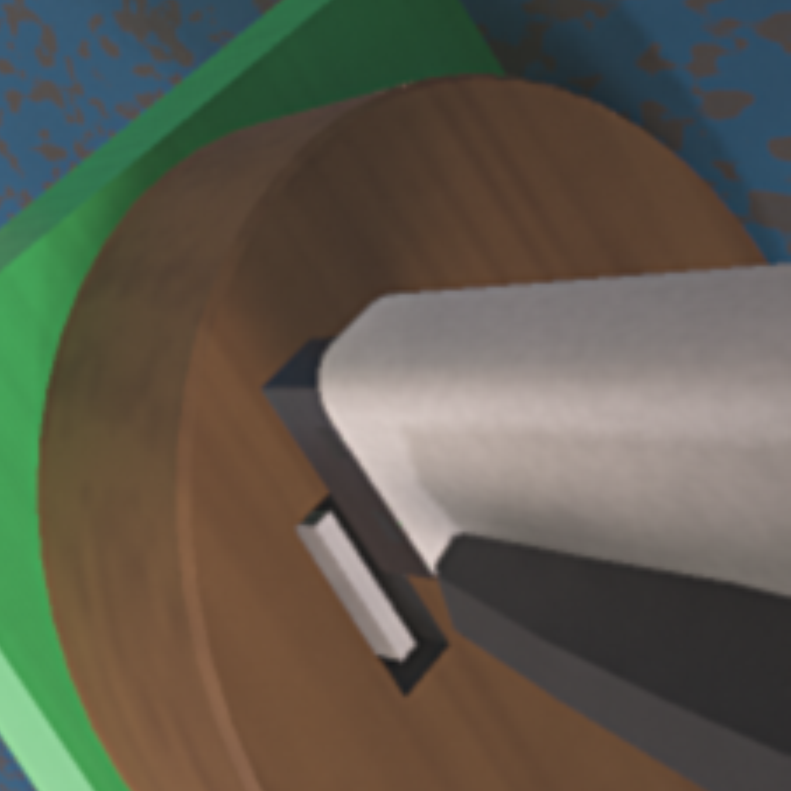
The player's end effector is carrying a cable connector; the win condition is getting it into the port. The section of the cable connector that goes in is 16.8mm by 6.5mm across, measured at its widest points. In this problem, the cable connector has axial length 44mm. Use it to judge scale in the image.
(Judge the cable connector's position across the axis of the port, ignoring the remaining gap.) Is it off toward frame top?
Yes

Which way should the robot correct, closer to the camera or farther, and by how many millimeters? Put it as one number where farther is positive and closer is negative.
+11.9 mm

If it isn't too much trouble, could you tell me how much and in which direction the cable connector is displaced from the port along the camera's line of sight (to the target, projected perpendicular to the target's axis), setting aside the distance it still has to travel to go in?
11.9 mm toward the camera

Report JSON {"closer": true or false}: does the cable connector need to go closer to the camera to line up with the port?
{"closer": false}
